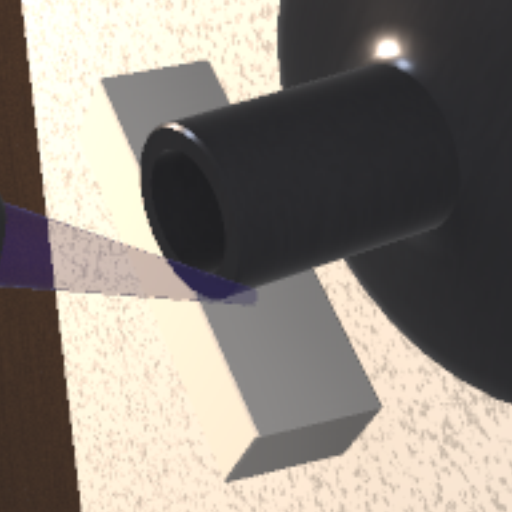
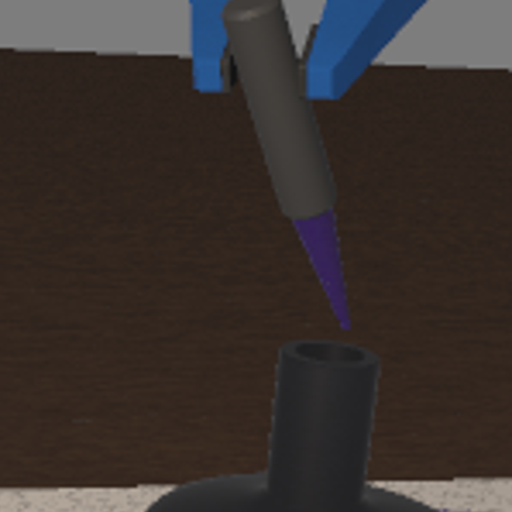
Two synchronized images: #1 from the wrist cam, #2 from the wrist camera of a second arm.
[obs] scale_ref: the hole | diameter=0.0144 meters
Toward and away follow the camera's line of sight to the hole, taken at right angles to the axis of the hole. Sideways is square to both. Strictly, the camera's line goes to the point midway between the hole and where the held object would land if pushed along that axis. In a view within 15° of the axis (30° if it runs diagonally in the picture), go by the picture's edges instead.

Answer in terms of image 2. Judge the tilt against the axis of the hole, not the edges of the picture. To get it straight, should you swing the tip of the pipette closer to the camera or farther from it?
closer
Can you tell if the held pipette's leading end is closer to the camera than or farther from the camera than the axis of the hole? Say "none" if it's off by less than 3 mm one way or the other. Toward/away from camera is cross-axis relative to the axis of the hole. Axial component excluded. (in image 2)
Farther
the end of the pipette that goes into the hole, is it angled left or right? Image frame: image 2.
right
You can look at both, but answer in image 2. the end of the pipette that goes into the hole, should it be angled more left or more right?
left
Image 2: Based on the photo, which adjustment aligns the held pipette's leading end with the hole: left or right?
Left
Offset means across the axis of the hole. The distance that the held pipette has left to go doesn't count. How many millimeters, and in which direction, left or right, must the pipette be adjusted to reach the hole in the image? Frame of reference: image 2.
3 mm, left
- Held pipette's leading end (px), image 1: [253, 297]
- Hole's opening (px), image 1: [187, 211]
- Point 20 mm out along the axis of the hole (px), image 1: [28, 260]
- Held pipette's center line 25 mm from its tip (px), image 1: [22, 249]
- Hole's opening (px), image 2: [330, 352]
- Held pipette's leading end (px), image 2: [346, 328]
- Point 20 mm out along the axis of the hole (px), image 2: [341, 251]
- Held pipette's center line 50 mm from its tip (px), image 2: [280, 104]
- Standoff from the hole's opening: 2 mm
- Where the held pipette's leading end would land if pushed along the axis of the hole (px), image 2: [345, 336]
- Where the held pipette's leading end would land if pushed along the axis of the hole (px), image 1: [268, 292]
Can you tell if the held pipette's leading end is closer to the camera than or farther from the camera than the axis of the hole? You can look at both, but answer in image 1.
Closer
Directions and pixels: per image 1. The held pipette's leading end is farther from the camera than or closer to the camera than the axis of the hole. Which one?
Closer
